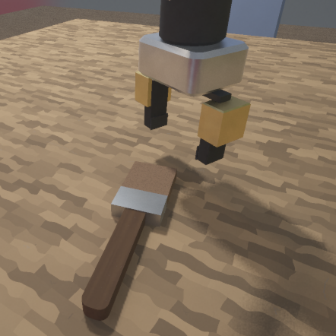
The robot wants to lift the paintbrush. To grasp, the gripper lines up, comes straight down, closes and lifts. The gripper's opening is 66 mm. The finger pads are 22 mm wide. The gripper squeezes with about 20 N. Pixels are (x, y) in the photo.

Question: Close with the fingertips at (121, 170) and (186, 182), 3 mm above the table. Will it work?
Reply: Yes
